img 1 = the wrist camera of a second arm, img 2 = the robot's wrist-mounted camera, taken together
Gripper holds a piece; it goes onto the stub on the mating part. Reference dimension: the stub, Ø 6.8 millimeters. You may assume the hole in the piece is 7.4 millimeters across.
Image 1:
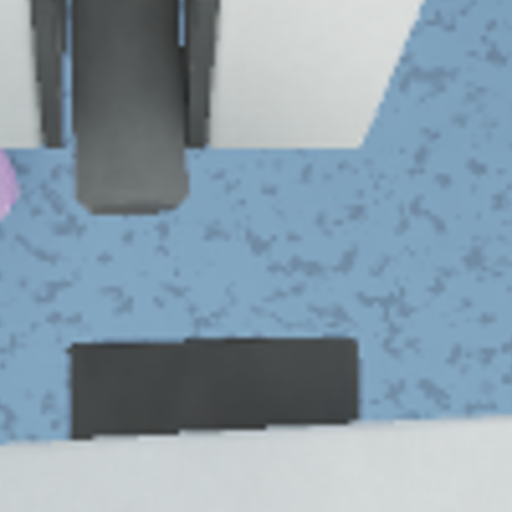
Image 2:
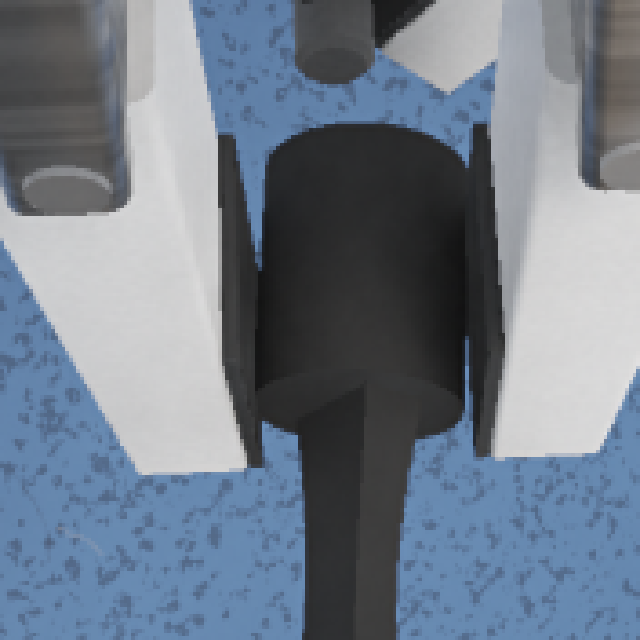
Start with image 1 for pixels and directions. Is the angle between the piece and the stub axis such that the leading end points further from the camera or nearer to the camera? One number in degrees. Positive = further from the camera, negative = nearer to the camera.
-6

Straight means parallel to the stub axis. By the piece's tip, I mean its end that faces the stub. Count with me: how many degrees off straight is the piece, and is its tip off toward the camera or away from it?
6 degrees, toward the camera.

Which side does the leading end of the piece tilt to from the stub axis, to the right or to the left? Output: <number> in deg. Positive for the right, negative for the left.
1

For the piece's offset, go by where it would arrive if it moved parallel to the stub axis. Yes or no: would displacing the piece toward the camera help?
Yes

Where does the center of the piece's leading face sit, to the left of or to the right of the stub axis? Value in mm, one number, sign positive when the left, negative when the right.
-4.5

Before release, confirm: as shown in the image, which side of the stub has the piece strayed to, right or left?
Right
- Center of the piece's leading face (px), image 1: (213, 340)
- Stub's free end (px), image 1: (132, 209)
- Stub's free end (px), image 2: (334, 66)
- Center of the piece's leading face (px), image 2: (367, 172)
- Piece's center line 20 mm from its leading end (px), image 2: (358, 393)
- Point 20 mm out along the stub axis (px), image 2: (343, 278)
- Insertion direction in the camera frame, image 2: [-0.05, -0.93, 0.36]
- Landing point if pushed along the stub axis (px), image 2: (363, 92)
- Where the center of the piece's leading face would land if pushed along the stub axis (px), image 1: (207, 209)

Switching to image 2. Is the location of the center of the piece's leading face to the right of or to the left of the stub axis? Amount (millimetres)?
Right, 2.4 mm

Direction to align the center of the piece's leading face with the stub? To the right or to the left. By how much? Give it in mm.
Left, 2.4 mm

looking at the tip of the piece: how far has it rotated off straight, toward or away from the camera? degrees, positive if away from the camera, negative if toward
-3°

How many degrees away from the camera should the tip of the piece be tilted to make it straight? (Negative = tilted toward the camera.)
3°
